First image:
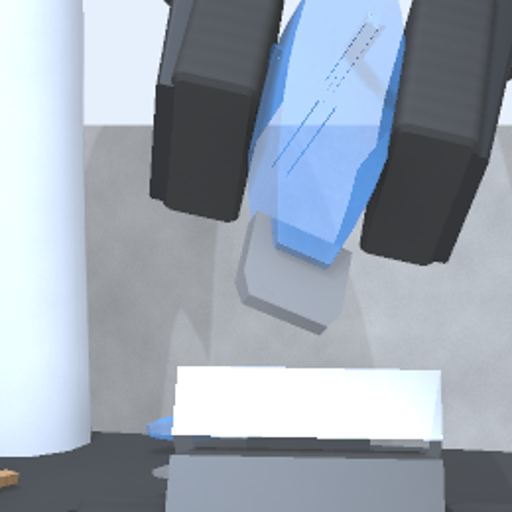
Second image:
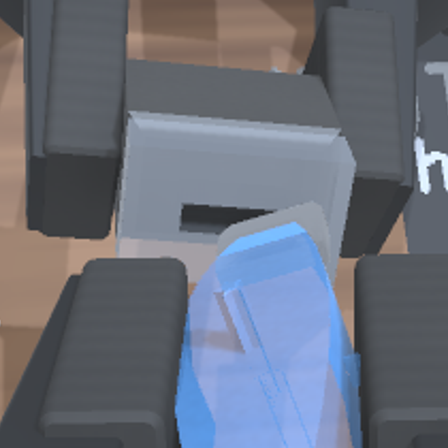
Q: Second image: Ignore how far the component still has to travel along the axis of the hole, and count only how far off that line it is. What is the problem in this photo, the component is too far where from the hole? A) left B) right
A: B

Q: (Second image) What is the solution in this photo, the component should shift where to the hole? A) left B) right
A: A

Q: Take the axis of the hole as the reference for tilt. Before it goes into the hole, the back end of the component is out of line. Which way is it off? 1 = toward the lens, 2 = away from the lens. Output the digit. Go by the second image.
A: 1

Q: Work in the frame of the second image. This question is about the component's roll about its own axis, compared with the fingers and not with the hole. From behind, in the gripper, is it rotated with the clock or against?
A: against

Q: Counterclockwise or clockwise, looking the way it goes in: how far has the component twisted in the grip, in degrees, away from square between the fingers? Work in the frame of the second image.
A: counterclockwise, 17 degrees

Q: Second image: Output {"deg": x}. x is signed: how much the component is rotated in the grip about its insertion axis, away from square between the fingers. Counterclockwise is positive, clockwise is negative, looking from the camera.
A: {"deg": 17}

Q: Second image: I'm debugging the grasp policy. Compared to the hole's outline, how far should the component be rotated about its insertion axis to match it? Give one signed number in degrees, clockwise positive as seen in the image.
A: 26°

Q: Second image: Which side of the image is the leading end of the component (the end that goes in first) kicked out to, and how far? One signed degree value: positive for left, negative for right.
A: -7°

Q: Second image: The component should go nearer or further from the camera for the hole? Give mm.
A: Further, 2.9 mm.

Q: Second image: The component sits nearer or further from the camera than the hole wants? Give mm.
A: Nearer, 2.9 mm.

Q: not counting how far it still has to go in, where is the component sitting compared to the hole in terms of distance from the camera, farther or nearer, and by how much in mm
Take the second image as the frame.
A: nearer, 2.9 mm
